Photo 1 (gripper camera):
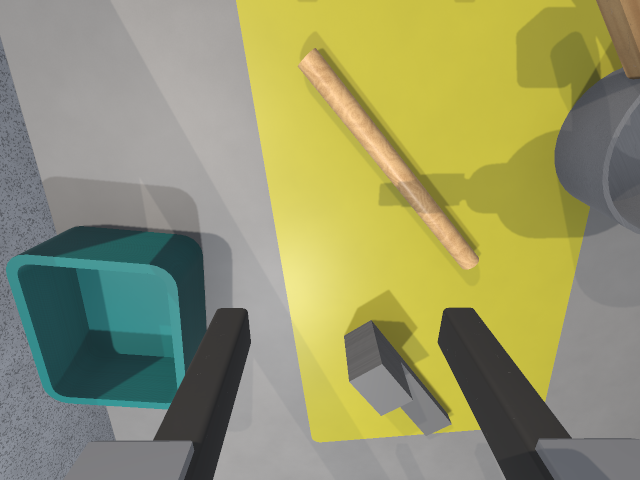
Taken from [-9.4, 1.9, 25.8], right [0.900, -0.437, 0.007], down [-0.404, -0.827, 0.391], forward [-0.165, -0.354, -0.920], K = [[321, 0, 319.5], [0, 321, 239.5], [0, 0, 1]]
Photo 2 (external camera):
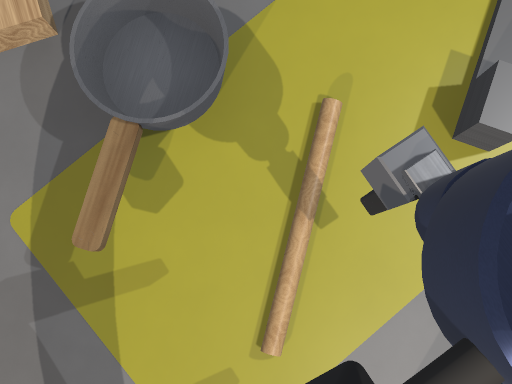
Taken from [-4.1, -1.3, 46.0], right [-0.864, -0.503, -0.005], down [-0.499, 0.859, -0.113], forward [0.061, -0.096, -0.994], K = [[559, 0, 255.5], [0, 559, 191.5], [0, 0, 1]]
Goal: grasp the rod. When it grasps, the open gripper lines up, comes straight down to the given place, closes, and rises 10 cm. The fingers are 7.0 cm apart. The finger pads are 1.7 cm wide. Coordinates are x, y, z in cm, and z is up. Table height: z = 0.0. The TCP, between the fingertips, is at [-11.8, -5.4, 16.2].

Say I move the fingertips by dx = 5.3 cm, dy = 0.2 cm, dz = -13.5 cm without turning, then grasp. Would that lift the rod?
No.

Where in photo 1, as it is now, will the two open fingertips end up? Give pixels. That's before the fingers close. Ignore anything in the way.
[347, 179] and [443, 179]

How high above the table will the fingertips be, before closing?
2.7 cm
